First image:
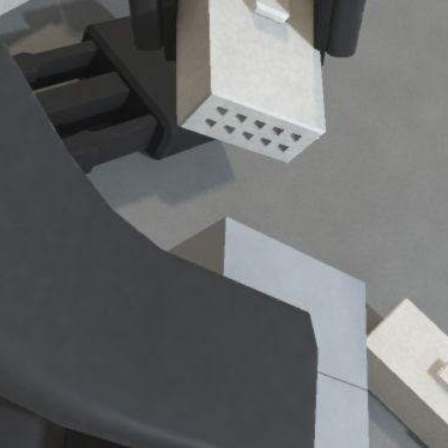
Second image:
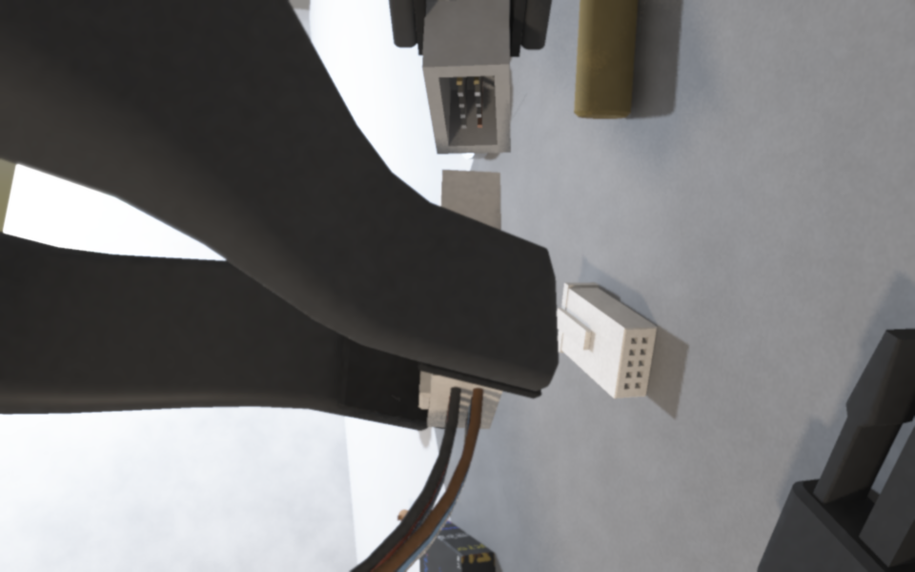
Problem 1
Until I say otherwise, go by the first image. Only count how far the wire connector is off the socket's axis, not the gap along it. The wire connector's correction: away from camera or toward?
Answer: Away from the camera.

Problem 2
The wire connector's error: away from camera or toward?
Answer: Toward the camera.

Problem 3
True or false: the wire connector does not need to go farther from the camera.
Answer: False

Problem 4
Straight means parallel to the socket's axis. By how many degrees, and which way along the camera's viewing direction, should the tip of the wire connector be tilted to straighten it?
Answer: 2.1° toward the camera

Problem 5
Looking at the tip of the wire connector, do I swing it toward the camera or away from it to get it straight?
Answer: Toward

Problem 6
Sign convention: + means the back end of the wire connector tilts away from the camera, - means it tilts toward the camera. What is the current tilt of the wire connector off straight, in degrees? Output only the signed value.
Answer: -2.1

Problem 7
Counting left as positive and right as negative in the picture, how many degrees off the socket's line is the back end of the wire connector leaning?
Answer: 3.6°

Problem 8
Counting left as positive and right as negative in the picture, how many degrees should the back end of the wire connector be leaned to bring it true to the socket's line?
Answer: -3.6°

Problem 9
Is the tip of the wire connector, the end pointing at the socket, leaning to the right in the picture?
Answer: Yes

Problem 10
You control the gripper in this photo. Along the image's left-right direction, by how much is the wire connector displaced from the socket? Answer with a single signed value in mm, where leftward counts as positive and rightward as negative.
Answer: +1.4 mm

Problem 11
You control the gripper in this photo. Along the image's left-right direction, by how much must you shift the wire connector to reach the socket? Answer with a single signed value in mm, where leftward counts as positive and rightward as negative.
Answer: -1.4 mm
